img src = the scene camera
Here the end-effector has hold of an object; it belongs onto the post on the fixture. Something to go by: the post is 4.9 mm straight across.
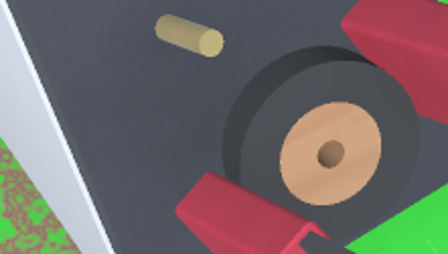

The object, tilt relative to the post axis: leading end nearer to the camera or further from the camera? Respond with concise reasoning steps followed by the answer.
Leading end at x=309, y=136
10 mm back along its center line: x=331, y=154
If it were straight, that would be at x=338, y=148
The difference has a component of 3.6 px nearer to the camera
At about 4.62 px/mm, that's 3.6 / 4.62 = 0.8 mm
Its tail end leans asin(0.8 / 10) = 5° that way, so its leading end points further from the camera
So: Further

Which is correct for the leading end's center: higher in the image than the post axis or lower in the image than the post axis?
Lower

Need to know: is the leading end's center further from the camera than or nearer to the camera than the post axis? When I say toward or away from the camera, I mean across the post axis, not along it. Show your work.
Leading end at x=309, y=136, post at x=211, y=43
Gap along the axis ≈ 3.5 mm
Pushed straight on, it lands at x=299, y=132
Its miss has a component of 114.4 px further from the camera
Scale that way ≈ 4.68 px/mm
Offset = 114.4 / 4.68 = 24.4 mm
So: Further
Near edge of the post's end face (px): x=200, y=38
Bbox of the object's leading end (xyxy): [220, 44, 395, 223]
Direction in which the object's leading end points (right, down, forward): [-0.26, -0.39, 0.88]
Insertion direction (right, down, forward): [-0.39, -0.28, 0.88]
